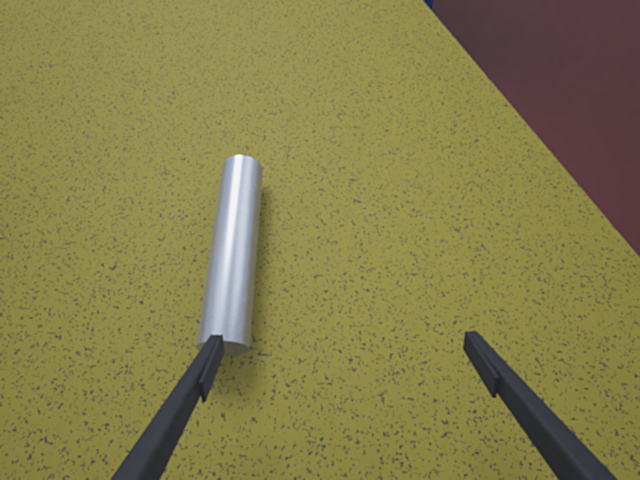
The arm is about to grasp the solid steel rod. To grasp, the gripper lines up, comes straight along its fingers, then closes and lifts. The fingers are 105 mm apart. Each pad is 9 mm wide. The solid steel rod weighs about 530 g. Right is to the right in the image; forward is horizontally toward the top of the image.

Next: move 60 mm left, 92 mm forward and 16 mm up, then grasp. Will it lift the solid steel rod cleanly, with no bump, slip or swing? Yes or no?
No

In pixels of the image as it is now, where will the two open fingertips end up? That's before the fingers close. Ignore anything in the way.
(125, 161) and (324, 159)
